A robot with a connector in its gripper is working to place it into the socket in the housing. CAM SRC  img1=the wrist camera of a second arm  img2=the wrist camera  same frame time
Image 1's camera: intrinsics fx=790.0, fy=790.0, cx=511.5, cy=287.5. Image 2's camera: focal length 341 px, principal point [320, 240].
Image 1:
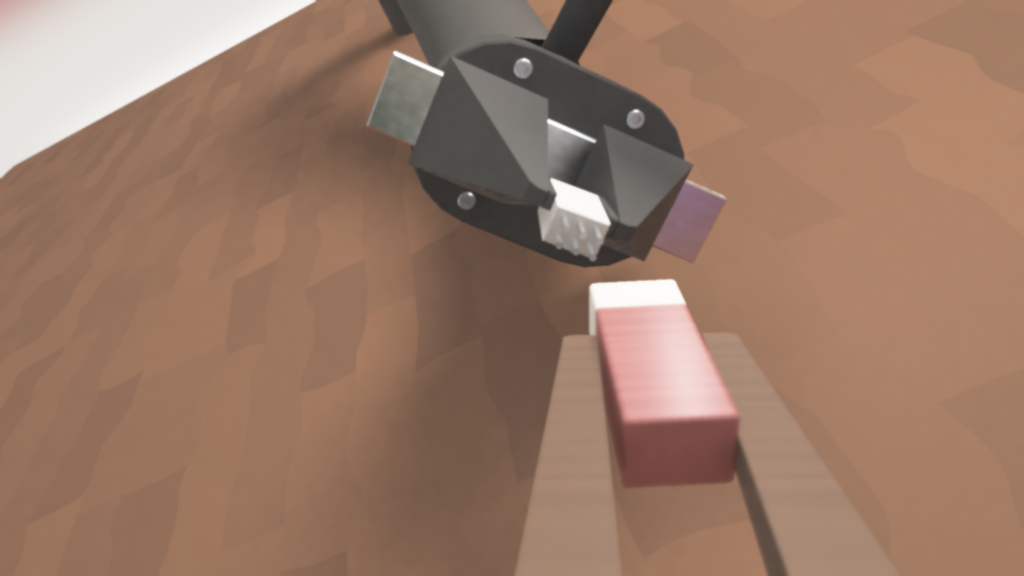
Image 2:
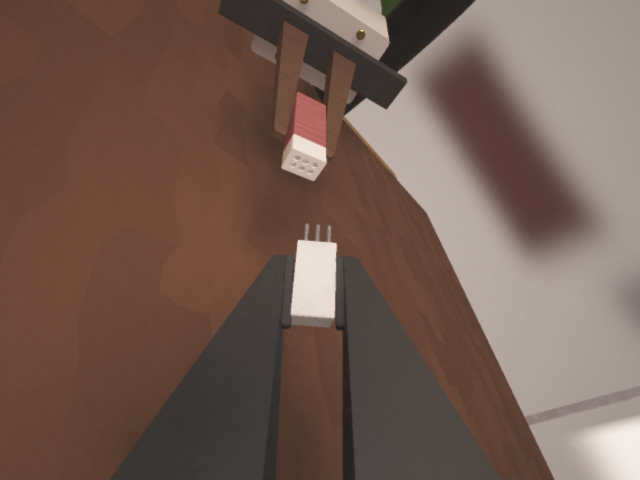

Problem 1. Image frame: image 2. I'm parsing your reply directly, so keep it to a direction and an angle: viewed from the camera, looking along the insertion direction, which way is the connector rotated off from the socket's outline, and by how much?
counterclockwise 24°

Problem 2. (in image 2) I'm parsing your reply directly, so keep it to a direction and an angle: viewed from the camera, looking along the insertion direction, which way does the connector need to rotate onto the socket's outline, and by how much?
clockwise 24°

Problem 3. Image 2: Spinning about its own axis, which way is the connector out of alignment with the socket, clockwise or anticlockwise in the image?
It's out anticlockwise.

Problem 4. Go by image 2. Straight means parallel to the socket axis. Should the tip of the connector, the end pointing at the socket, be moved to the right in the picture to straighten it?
No

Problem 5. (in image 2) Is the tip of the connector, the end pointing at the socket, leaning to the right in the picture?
Yes

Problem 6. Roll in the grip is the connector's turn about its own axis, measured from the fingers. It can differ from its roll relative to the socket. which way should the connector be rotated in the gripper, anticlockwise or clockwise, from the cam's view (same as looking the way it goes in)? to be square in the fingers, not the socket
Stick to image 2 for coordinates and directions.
anticlockwise

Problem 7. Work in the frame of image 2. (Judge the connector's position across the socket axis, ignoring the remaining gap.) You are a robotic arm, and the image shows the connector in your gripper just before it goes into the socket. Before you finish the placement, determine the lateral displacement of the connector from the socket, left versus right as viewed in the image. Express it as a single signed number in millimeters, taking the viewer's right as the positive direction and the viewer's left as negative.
+5 mm

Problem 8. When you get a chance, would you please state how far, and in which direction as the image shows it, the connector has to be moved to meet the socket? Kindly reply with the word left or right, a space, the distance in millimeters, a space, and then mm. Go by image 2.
left 5 mm

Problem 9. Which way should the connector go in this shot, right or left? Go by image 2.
It should go left.

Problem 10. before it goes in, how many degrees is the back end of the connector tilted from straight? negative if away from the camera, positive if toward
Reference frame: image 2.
-4°

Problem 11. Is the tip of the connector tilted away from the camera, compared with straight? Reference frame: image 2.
No

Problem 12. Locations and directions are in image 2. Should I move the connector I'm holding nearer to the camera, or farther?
I should move it nearer.
